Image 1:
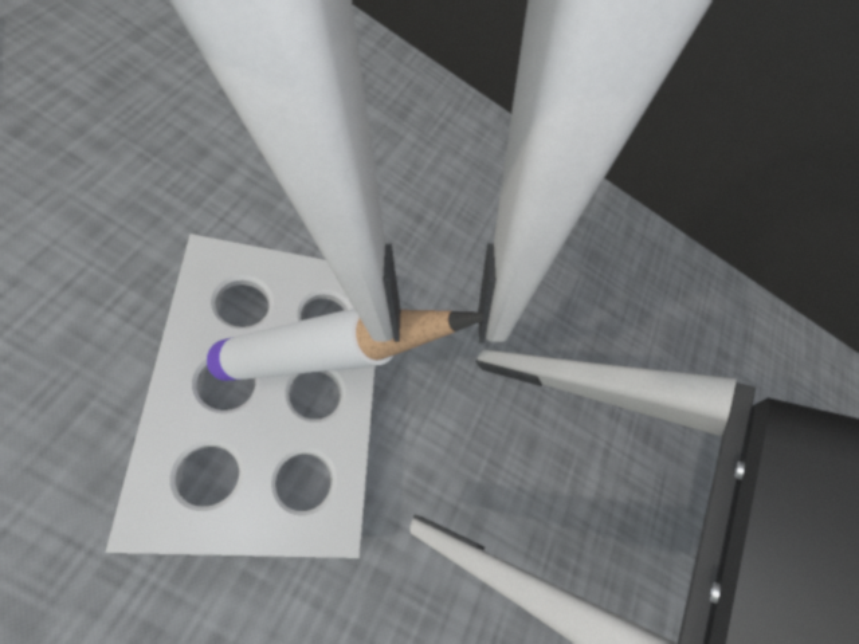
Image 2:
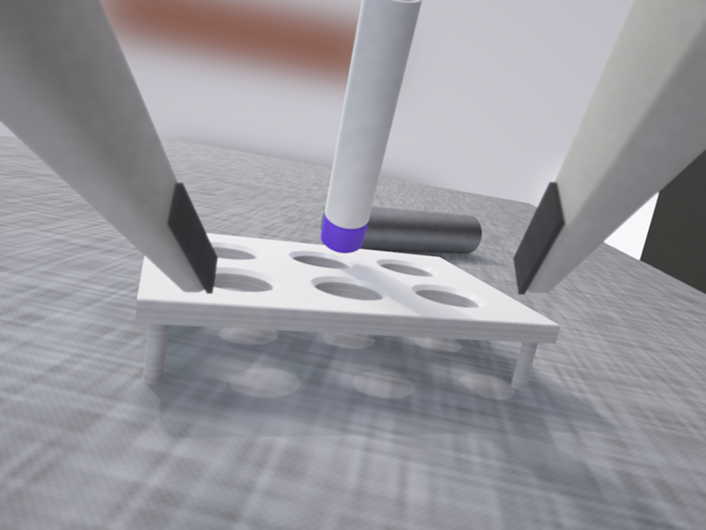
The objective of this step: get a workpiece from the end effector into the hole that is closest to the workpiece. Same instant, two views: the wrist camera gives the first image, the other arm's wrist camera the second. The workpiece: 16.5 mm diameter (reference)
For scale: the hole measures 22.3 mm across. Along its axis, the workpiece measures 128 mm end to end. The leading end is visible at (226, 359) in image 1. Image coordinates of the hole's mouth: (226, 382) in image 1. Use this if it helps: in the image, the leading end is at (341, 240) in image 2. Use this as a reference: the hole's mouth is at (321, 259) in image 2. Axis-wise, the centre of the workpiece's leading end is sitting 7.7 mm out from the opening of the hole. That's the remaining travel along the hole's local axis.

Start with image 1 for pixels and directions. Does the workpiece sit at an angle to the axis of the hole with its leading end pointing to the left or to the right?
left

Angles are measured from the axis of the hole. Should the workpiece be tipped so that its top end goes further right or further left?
left

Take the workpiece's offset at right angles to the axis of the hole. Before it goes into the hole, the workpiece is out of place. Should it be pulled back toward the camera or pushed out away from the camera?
Pulled back

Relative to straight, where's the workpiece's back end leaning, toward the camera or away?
It's leaning toward the camera.

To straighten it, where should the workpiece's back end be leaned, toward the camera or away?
It should be leaned away from the camera.
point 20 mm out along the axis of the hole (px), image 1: (225, 368)
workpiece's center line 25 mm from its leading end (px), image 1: (257, 354)
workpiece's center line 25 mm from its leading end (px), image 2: (352, 187)
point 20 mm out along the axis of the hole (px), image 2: (330, 207)
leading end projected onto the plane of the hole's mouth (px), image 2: (338, 260)
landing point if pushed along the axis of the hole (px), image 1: (226, 365)

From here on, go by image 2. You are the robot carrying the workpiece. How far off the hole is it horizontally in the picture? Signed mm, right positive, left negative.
+6.3 mm

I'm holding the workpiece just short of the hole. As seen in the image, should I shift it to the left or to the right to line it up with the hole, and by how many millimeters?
To the left, 6.3 mm
